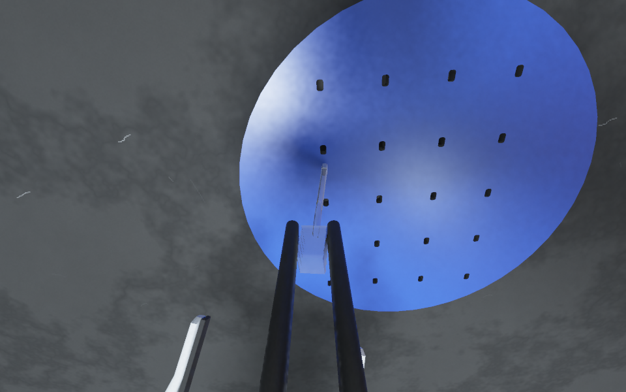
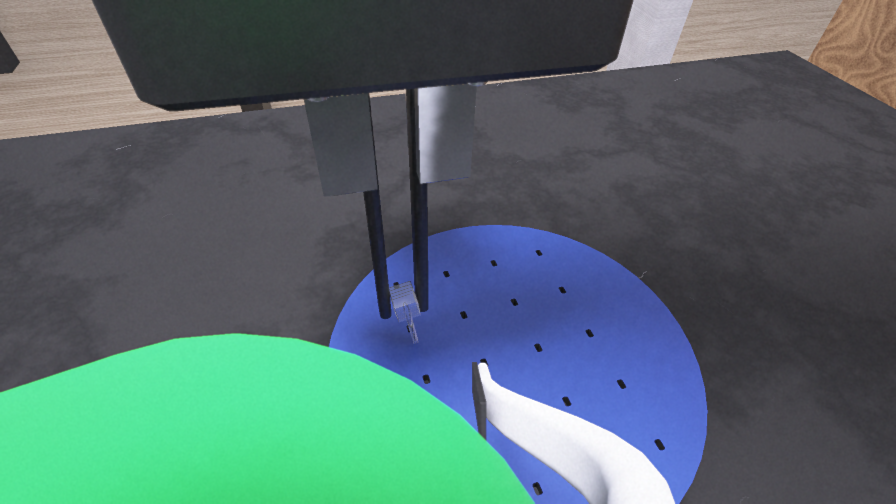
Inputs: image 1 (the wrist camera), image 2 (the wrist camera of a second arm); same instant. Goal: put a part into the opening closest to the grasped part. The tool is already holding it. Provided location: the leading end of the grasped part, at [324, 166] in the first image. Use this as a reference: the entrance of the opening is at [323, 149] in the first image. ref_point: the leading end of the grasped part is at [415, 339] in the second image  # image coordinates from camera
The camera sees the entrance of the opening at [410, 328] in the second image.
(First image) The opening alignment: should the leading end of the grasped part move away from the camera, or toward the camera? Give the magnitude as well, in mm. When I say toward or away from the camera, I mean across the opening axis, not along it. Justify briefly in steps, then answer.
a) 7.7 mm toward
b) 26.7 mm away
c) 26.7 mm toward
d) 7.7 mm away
The first image: tip at [324, 166], opening at [323, 149]
The second image: tip at [415, 339], opening at [410, 328]
Let g be the gap along the axis, d the offset away from the first image's camera, and s the offset to the right in the first image
s ≈ -0.1 mm
In the first image it looks 7.8 mm out along the axis: 0.3 g + 0.95 d = 7.8
In the second image it looks -5.2 mm out along the axis: 0.57 g - 0.79 d + 0.22 s = -5.2
Solving: g = 1.6 mm, d = 7.7 mm
=> a

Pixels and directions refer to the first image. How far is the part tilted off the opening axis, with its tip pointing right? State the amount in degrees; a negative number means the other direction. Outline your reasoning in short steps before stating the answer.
Tip at [324, 166]
50 mm back along its center line: [312, 254]
If it were straight, that would be at [331, 225]
The difference has a component of 23.0 px left
At about 3.13 px/mm, that's 23.0 / 3.13 = 7.3 mm
Its back end leans asin(7.3 / 50) = 8° that way, so its tip points right
=> 8

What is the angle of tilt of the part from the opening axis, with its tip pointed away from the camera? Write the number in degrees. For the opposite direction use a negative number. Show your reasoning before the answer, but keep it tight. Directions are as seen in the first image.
Tip at [324, 166]
50 mm back along its center line: [312, 254]
If it were straight, that would be at [331, 225]
The difference has a component of 30.8 px away from the camera
At about 2.56 px/mm, that's 30.8 / 2.56 = 12.0 mm
Its back end leans asin(12.0 / 50) = 14° that way, so its tip points toward the camera
=> -14
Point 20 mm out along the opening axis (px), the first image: [324, 165]
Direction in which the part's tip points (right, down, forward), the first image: [0.11, -0.66, 0.74]
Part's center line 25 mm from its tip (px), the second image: [410, 321]
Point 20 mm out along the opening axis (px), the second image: [408, 302]
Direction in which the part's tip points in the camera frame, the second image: [0.02, 0.47, 0.88]
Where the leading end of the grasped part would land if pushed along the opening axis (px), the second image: [415, 341]
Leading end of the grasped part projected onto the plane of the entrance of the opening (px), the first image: [324, 165]

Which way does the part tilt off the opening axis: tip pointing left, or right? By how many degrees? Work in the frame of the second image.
Right, 4 degrees
